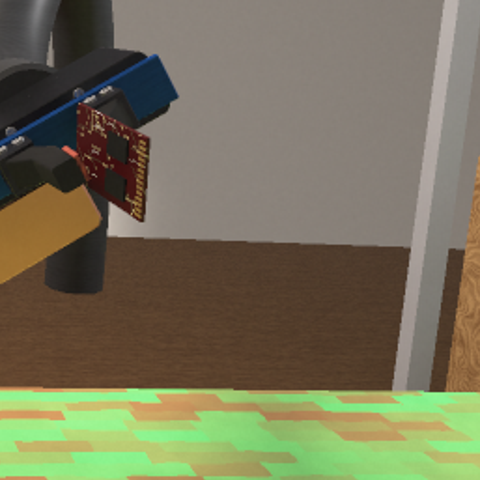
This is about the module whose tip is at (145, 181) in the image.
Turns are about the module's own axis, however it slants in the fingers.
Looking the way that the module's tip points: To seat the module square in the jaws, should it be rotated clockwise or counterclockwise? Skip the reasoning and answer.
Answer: clockwise
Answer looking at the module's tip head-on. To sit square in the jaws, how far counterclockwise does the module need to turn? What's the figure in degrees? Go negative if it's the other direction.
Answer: 28
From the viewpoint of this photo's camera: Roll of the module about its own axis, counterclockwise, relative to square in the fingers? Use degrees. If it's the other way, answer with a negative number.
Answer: -28
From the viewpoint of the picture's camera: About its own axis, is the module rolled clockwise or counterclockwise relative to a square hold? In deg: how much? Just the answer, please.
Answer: 28° clockwise
